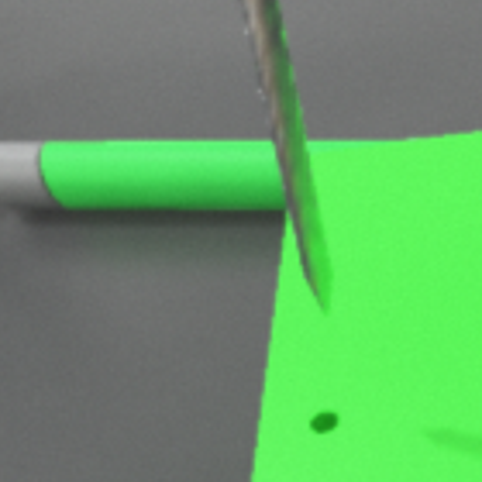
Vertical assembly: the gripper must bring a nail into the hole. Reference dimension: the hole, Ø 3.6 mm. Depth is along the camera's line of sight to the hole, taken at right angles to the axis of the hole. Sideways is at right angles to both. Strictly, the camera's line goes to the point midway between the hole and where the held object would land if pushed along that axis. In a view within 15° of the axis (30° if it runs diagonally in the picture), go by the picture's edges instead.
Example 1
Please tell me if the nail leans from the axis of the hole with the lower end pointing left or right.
Left
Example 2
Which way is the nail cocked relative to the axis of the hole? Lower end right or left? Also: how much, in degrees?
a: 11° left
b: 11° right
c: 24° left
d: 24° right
a
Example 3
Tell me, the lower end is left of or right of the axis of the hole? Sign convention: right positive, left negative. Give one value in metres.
0.0053
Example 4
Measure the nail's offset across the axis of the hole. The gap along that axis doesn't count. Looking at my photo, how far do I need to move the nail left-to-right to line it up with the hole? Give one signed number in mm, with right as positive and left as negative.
-5.3 mm
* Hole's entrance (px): x=324, y=421
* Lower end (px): x=326, y=315
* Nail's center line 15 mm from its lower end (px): x=294, y=164
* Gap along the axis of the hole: 0.0121 m
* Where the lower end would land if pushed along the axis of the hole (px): x=369, y=407
